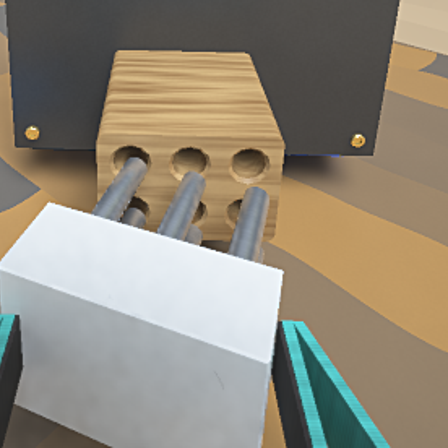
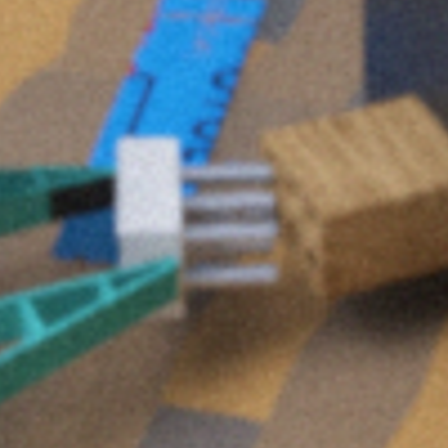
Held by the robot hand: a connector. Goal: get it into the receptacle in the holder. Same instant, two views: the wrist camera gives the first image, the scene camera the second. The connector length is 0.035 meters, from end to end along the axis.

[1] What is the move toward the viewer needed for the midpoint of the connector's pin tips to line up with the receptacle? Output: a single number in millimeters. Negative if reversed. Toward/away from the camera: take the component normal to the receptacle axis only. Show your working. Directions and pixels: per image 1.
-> Image 1: leading end at (192, 208), receptacle at (188, 189)
Image 2: leading end at (272, 223), receptacle at (291, 216)
Let g be the gap along the axis, d the offset away from image 1's camera, and s the offset to the right in image 1
s ≈ 0.5 mm
In image 1 it looks 3.4 mm out along the axis: 0.63 g + 0.77 d = 3.4
In image 2 it looks 4.7 mm out along the axis: 0.95 g + 0.16 d - 0.25 s = 4.7
Solving: g = 5.0 mm, d = 0.3 mm
Final answer: +0.3
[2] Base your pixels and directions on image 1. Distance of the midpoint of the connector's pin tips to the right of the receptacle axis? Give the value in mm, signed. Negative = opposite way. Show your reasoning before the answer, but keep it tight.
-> Leading end at (192, 208), receptacle at (188, 189)
Gap along the axis ≈ 5.0 mm
Pushed straight in, it lands at (191, 190)
Its miss has a component of 2.6 px to the right
Scale that way ≈ 4.88 px/mm
Offset = 2.6 / 4.88 = 0.5 mm
Final answer: +0.5
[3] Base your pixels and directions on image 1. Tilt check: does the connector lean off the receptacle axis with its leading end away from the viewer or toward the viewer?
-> away
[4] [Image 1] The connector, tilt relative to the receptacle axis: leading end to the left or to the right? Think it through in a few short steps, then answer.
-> Leading end at (192, 208)
30 mm back along its center line: (134, 348)
If it were straight, that would be at (205, 365)
The difference has a component of 70.0 px to the left
At about 7.15 px/mm, that's 70.0 / 7.15 = 9.8 mm
Its rear end leans asin(9.8 / 30) = 19° that way, so its leading end points to the right
Final answer: right
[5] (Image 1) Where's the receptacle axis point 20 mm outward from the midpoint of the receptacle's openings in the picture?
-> (194, 271)
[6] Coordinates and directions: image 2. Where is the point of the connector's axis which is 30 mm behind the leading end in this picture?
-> (143, 228)
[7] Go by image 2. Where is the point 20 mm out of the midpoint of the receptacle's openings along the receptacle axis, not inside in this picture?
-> (212, 237)
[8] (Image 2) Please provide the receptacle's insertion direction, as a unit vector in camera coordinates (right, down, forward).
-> [0.90, -0.24, 0.35]
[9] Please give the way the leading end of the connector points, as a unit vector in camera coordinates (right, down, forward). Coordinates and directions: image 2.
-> [0.99, -0.04, 0.11]
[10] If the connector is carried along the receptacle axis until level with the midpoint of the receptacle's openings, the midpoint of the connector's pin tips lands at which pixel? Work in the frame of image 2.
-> (292, 218)
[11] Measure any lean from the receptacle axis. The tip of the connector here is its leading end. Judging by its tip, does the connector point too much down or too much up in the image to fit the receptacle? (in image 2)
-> down
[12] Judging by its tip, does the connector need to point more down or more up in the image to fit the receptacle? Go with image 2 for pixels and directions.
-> up
